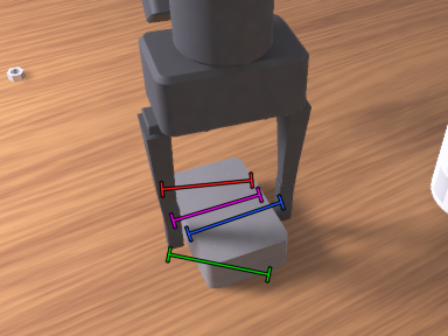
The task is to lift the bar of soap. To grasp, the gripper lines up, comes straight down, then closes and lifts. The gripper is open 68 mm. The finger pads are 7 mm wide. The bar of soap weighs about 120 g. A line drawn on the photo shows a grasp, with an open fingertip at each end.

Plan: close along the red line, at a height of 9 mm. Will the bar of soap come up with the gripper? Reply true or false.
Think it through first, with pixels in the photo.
Open fingertips: (162, 189) and (251, 180)
Way in: clear.
The fingers overlap it by 18 mm from their tips.
They only catch its edge, so the first finger pushes it aside.
Answer: false
